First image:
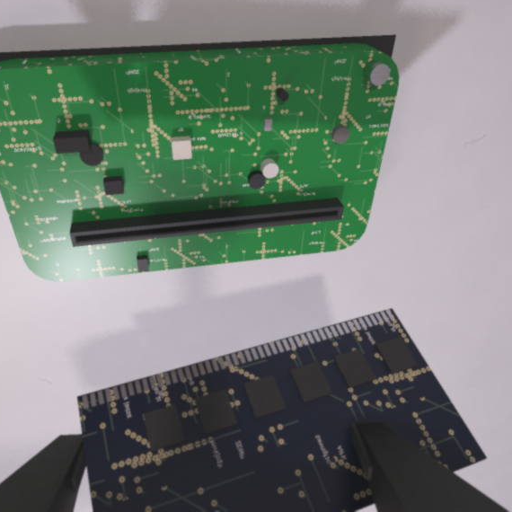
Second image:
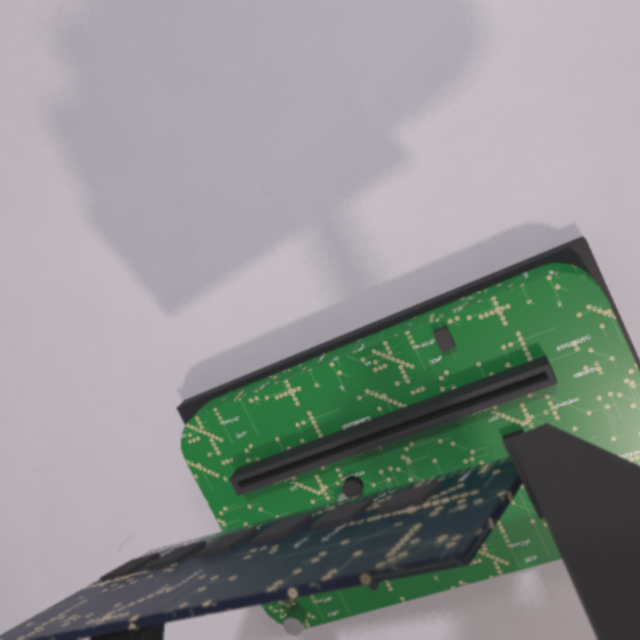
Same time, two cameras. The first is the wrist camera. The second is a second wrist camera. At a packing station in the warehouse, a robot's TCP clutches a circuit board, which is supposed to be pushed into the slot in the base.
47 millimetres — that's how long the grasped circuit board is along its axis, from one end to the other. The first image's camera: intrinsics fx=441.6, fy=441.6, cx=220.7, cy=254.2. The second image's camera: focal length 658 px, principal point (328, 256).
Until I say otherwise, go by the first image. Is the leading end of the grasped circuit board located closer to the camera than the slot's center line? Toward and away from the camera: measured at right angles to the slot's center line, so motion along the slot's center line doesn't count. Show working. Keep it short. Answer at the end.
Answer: The first image: leading end at (248, 349), slot at (212, 226)
The second image: leading end at (316, 510), slot at (381, 435)
Let g be the gap along the axis, d the offset away from the first image's camera, and s the offset to the right in the first image
s ≈ 0.1 mm
In the first image it looks 37.5 mm out along the axis: 0.55 g + 0.83 d = 37.5
In the second image it looks 19.1 mm out along the axis: 0.47 g - 0.53 d + 0.71 s = 19.1
Solving: g = 52.3 mm, d = 10.5 mm
Answer: No

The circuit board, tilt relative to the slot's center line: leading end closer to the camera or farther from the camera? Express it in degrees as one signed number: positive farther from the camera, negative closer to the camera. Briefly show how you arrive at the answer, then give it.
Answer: If it were straight, the circuit board would be seen about 50° from end-on
It's seen about 68° from end-on
Its rear end leans 68 - 50 = 18° farther from the camera, so its leading end points closer to the camera
Answer: -18

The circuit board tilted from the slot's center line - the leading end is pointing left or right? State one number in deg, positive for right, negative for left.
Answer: -5
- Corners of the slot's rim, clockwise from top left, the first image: (82, 236), (333, 211), (332, 216), (83, 241)
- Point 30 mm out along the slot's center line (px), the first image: (227, 276)
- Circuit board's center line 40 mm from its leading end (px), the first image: (305, 495)
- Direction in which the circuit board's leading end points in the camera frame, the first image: [-0.31, -0.77, 0.56]
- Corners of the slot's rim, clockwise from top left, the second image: (242, 481), (537, 375), (540, 382), (245, 487)
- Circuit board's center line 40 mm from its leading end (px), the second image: (196, 596)
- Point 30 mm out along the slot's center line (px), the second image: (364, 492)
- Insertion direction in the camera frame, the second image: [0.22, -0.20, 0.96]
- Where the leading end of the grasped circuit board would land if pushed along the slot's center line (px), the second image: (358, 407)
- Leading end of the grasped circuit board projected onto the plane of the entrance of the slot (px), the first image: (219, 247)
